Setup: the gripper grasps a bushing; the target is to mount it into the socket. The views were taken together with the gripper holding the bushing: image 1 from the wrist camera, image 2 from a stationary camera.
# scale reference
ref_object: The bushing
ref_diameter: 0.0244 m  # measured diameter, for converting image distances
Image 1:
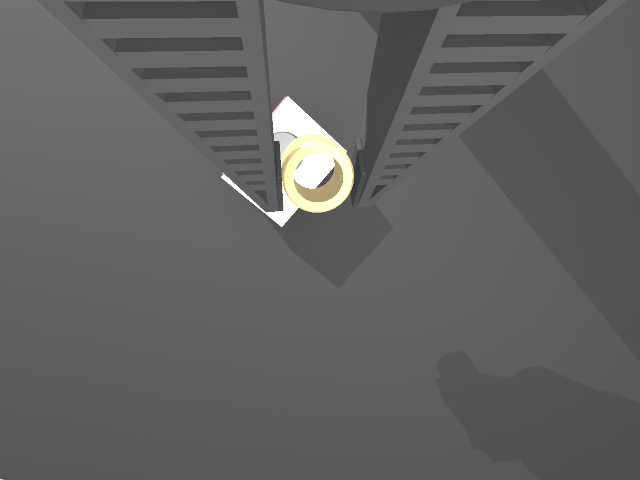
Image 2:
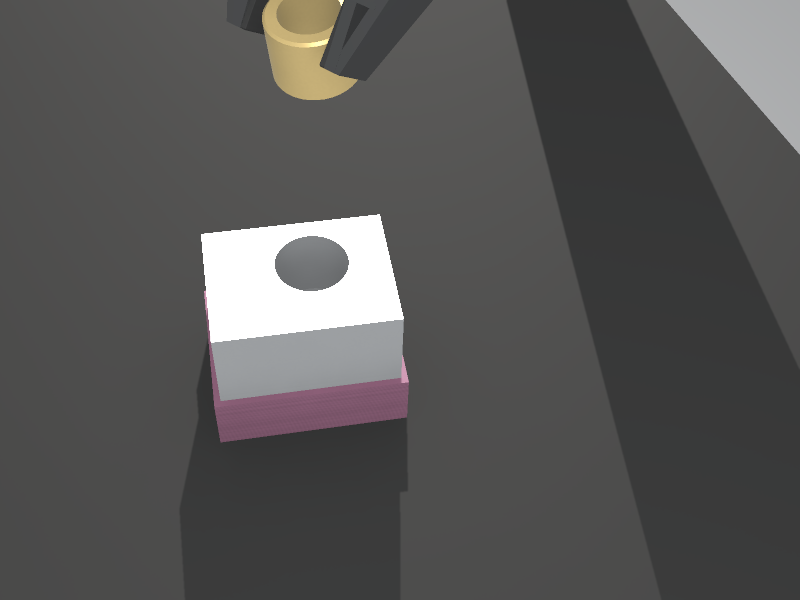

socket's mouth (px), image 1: (283,152)
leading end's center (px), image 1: (312,166)
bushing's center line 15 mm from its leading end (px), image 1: (317,175)
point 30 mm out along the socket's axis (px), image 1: (285,154)
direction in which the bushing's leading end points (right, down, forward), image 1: [-0.12, -0.37, 0.92]
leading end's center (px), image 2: (317,67)
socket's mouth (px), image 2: (311,263)
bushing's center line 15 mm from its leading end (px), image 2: (311,24)
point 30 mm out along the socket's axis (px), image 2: (308,198)
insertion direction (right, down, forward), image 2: [-0.03, 0.64, 0.77]
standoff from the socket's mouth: 87.6 mm
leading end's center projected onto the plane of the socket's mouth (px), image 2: (325,280)
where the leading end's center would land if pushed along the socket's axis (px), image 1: (298,157)

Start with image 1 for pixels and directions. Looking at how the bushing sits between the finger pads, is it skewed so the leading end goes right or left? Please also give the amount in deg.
left, 1°

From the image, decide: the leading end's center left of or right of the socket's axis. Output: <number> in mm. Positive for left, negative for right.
-8.5

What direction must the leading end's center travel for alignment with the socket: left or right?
left

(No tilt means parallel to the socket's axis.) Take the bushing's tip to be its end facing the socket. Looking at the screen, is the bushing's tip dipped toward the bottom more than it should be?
No

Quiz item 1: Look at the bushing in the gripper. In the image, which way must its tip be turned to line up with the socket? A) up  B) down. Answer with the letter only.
B

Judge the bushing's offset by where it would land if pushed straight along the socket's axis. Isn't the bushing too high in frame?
No

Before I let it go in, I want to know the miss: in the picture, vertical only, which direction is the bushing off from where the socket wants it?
Down

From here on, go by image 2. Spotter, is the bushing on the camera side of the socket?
Yes
